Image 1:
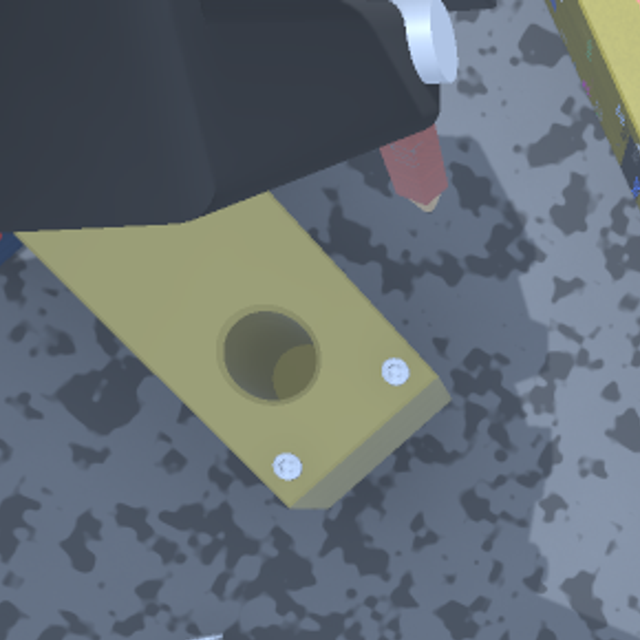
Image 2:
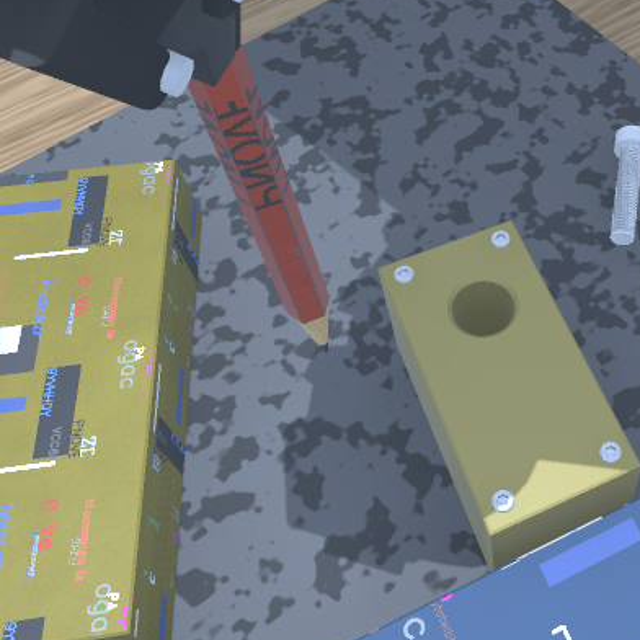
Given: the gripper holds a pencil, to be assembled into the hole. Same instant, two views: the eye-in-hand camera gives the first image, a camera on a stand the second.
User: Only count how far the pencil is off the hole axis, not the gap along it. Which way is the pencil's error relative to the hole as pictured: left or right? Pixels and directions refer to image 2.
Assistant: Left

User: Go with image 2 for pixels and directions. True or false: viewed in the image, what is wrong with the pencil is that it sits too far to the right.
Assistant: False

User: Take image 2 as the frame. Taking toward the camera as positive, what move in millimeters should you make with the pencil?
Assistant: -5.1 mm
